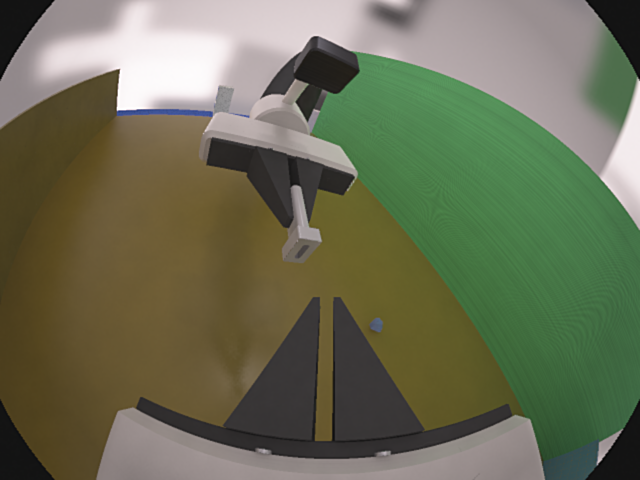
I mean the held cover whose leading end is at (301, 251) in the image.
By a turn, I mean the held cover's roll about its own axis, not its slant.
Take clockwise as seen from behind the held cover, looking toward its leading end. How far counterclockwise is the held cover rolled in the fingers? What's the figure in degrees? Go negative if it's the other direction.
+2
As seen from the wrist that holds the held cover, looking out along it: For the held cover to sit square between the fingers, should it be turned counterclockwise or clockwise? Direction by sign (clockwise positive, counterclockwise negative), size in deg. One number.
+2
